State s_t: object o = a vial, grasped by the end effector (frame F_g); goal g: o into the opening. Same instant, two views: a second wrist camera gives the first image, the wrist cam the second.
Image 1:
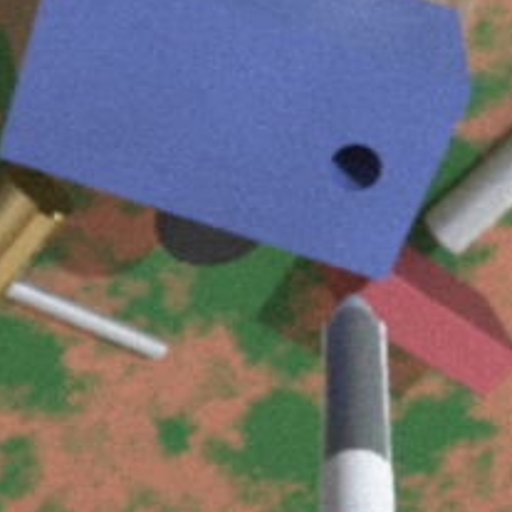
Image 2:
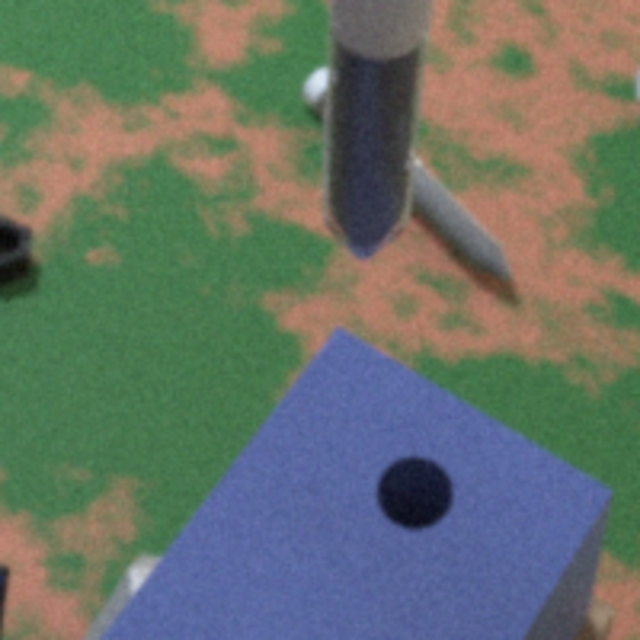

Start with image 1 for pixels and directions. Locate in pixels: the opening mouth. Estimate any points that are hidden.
[355, 167]
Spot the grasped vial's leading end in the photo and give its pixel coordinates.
[352, 300]
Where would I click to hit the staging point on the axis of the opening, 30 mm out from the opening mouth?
[355, 259]
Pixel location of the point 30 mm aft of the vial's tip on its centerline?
[355, 444]
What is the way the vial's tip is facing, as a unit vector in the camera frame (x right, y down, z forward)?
[-0.01, -0.56, 0.83]
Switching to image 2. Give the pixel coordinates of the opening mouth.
[415, 492]
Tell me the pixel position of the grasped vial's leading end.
[362, 251]
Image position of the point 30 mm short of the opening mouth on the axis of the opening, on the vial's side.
[418, 363]
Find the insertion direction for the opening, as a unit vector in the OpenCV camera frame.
[-0.01, 0.68, 0.74]
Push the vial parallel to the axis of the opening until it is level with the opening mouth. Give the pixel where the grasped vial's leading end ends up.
[366, 486]
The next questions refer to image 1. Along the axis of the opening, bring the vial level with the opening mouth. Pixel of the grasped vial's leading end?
[352, 136]
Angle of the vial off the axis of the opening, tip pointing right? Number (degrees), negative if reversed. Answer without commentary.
0
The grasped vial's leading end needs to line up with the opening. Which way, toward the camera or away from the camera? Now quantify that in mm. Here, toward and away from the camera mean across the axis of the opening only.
away, 6 mm
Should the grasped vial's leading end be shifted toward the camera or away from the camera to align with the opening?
away
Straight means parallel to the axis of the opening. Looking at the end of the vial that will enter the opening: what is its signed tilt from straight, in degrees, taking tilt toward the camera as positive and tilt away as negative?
3°
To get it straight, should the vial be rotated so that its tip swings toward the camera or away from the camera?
Away from the camera
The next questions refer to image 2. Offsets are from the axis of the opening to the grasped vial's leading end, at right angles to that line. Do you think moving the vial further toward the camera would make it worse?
No
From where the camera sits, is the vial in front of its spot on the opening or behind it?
behind
